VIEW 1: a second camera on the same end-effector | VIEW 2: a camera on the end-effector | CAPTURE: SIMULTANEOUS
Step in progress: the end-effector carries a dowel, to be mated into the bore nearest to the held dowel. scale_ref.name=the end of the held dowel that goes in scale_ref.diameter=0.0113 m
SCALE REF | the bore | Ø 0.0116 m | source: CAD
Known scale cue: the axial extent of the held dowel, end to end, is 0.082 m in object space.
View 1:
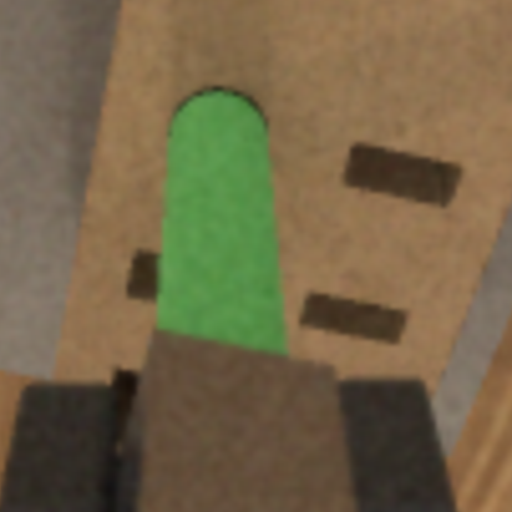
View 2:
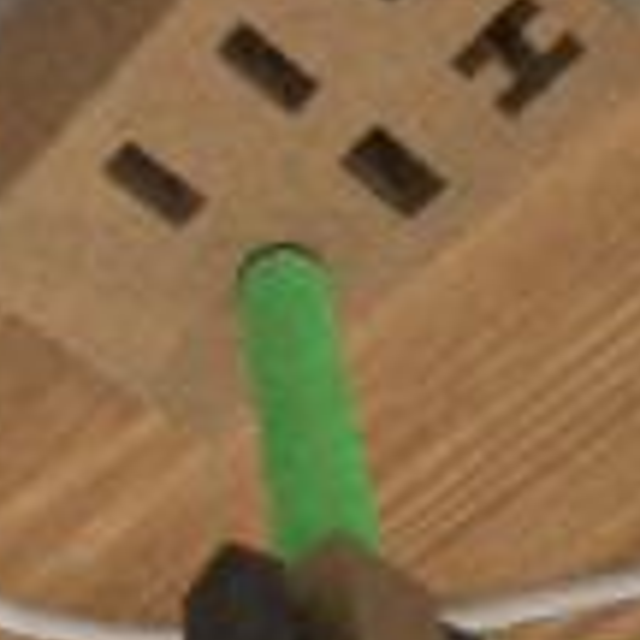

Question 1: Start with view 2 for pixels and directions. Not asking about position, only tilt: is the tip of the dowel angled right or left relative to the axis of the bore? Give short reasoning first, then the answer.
Tip at (281, 286)
50 mm back along its center line: (327, 550)
If it were straight, that would be at (346, 539)
The difference has a component of 21.0 px left
At about 9.6 px/mm, that's 21.0 / 9.6 = 2.2 mm
Its back end leans asin(2.2 / 50) = 3° that way, so its tip points right
=> Right
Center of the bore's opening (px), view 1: (218, 135)
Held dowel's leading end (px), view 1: (218, 140)
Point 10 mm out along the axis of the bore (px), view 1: (217, 174)
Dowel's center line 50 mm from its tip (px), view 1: (221, 373)
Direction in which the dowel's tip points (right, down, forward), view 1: [-0.02, -0.57, 0.82]
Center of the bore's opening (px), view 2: (279, 281)
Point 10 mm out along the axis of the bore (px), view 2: (290, 323)
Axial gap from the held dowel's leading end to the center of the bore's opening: 1.3 mm
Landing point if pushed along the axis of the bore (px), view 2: (279, 281)
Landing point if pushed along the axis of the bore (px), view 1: (218, 135)

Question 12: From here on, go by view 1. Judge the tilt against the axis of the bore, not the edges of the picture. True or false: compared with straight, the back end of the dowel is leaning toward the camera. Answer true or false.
true
